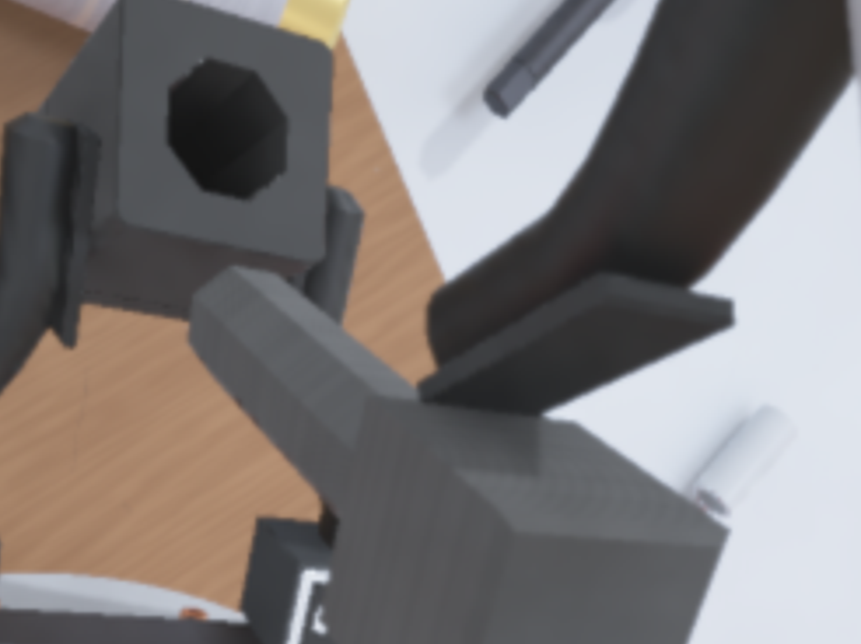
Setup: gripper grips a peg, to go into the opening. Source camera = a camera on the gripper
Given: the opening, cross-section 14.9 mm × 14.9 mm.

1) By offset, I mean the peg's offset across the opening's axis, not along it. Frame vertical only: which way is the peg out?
Toward the bottom

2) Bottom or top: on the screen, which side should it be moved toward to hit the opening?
top

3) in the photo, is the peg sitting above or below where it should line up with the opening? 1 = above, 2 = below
2

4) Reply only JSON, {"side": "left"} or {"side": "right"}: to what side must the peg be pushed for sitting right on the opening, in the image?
{"side": "right"}

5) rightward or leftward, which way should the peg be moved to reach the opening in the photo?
rightward

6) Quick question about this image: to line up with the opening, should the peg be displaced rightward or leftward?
It should be displaced rightward.

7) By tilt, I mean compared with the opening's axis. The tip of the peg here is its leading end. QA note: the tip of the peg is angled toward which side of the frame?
Right

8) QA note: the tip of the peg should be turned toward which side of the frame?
Left

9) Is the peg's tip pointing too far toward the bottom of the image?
No
